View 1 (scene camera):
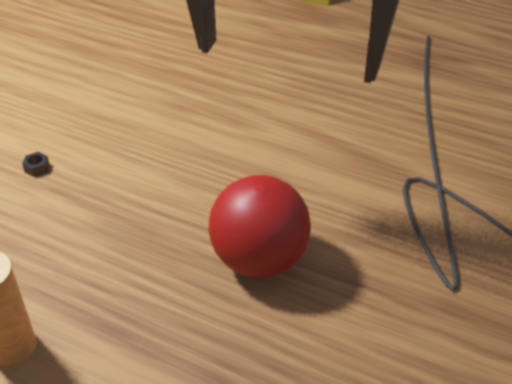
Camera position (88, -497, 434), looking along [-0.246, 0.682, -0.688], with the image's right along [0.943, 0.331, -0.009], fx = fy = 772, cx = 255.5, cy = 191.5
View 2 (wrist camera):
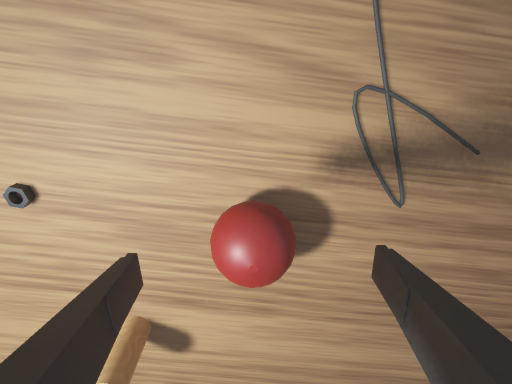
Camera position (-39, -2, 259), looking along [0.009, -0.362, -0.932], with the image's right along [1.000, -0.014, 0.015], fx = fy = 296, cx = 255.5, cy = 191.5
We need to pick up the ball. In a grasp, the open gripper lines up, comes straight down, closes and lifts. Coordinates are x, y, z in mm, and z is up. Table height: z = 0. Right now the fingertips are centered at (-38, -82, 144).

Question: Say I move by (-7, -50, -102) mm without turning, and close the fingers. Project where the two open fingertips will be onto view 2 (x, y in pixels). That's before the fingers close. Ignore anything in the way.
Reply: (183, 246) and (311, 242)

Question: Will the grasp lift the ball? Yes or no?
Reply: Yes

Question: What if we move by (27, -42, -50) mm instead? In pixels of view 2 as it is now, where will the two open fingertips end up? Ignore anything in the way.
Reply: (217, 275) and (376, 270)

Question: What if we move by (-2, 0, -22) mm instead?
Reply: (151, 244) and (353, 237)

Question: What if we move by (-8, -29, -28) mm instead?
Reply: (151, 282) and (334, 276)
